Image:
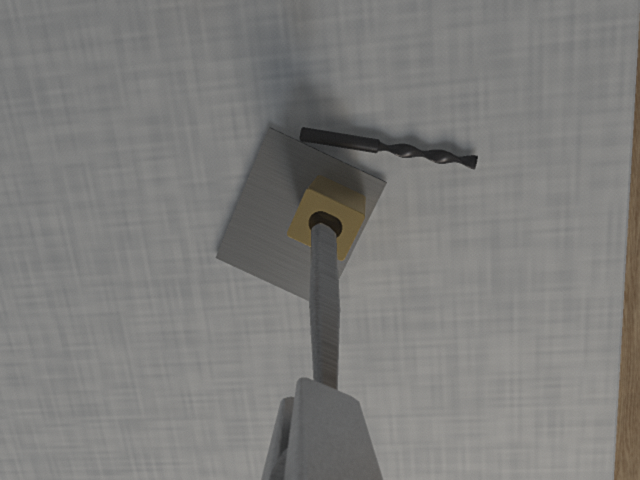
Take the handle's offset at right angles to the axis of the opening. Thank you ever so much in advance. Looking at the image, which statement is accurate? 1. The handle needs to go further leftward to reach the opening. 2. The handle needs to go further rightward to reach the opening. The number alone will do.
1
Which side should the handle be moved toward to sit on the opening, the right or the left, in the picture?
left
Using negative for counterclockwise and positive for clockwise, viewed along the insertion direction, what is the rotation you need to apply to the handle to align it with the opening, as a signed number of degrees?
-7°
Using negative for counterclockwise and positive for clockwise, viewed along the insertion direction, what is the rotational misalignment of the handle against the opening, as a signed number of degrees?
+7°
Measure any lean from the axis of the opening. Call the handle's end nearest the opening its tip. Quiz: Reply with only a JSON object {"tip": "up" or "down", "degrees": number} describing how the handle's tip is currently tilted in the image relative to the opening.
{"tip": "up", "degrees": 17}
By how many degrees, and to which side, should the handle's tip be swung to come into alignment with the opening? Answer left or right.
5 degrees, right
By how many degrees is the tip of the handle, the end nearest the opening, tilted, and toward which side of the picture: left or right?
5° to the left
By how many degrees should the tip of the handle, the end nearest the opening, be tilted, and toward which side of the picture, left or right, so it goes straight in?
5° to the right
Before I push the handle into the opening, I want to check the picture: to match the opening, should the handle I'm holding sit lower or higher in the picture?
lower
